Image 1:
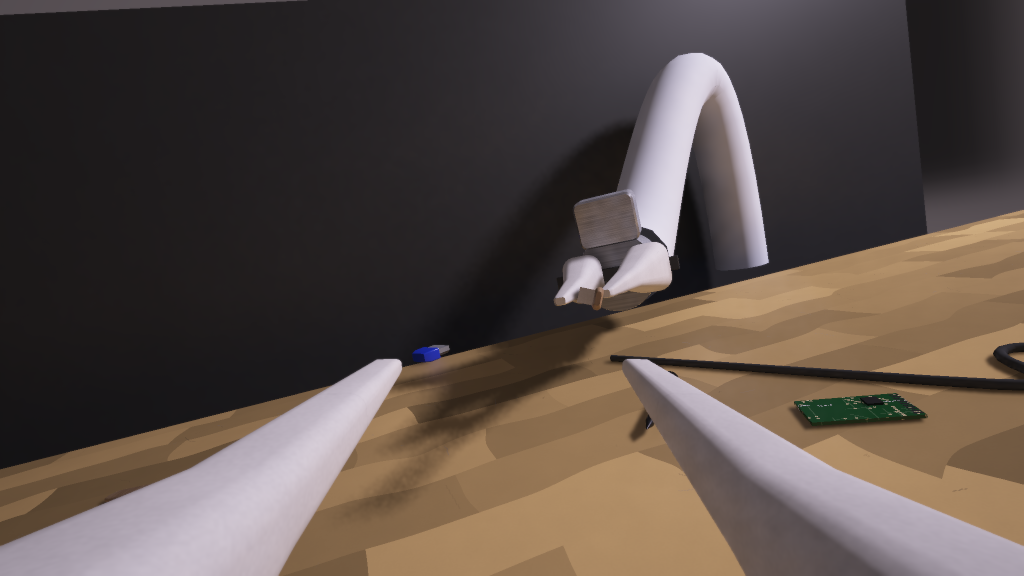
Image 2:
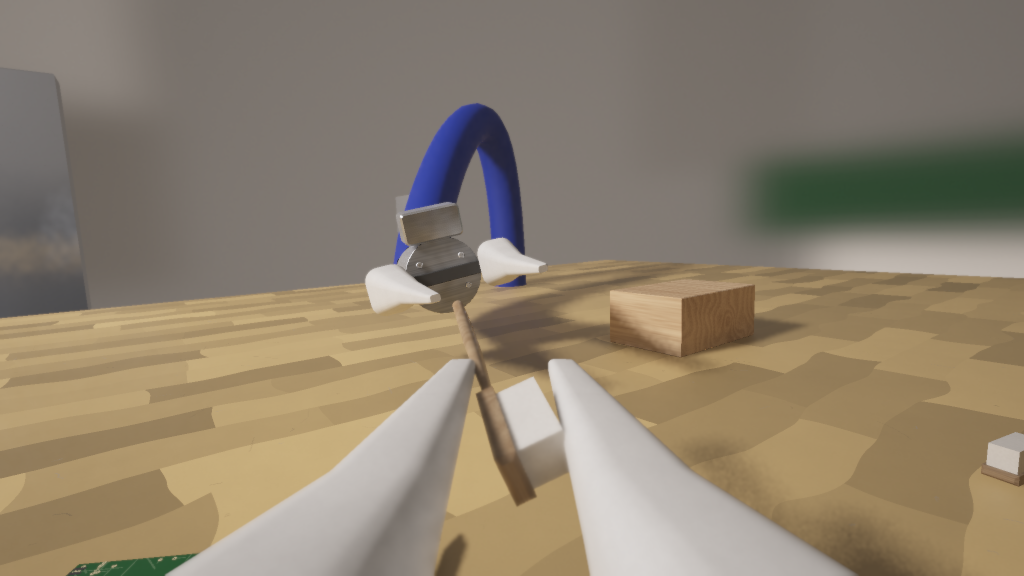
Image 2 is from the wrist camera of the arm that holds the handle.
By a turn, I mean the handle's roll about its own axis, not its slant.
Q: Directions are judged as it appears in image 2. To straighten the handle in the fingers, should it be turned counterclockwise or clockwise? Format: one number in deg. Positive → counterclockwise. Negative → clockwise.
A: -21.4
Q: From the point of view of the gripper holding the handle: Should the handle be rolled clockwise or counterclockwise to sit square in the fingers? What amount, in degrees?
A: Clockwise, 21.4°
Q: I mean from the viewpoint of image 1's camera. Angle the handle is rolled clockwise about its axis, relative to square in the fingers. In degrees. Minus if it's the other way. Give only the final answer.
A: 21.4
